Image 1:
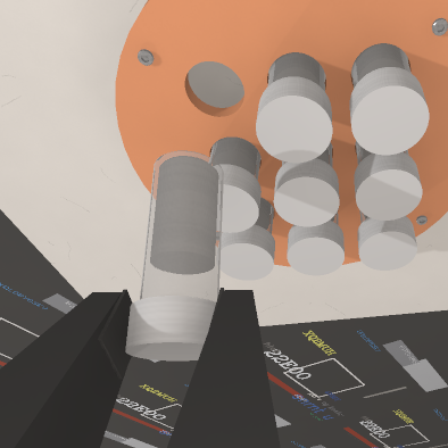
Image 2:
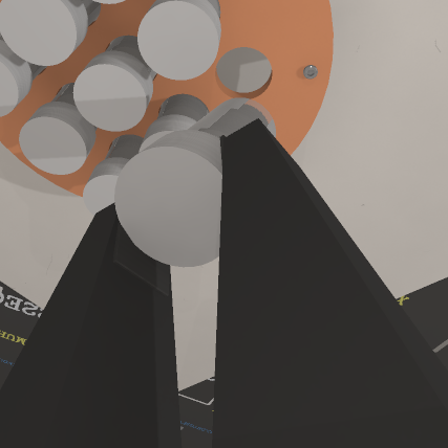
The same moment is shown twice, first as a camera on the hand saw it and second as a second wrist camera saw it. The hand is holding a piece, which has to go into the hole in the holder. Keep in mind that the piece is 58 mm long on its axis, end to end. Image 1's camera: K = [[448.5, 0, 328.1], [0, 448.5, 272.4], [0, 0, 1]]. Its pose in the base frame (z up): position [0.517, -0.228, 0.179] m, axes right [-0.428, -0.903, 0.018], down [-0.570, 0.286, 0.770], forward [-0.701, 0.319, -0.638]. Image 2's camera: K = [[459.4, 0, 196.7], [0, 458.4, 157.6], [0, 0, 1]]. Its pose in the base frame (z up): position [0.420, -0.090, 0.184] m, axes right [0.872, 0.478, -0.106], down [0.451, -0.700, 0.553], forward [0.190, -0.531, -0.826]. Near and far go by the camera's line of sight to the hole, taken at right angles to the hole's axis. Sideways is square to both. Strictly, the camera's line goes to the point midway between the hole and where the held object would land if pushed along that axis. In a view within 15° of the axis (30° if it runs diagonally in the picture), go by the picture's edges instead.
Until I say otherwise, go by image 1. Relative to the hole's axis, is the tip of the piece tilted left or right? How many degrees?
left, 9°
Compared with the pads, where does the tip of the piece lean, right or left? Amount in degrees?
left, 2°
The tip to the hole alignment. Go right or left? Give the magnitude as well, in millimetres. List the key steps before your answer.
Tip at [189, 169], hole at [214, 90]
Gap along the axis ≈ 46.9 mm
Pushed straight in, it lands at [211, 93]
Its miss has a component of 2.4 px left
Scale that way ≈ 2.79 px/mm
Offset = 2.4 / 2.79 = 0.9 mm
Answer: right, 0.9 mm
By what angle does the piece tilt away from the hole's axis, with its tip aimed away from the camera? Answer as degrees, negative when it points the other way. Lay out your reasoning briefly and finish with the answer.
If it were straight, the piece would be seen about 40° from end-on
It's seen about 57° from end-on
Its rear end leans 57 - 40 = 17° away from the camera, so its tip points towards the camera
Answer: -17
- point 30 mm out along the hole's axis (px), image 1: [202, 135]
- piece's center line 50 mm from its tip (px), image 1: [178, 322]
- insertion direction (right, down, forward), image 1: [-0.02, -0.77, 0.64]
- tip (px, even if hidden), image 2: [242, 130]
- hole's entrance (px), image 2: [243, 74]
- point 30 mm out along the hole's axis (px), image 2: [241, 110]
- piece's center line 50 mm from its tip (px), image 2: [188, 192]
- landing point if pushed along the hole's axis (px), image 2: [245, 70]
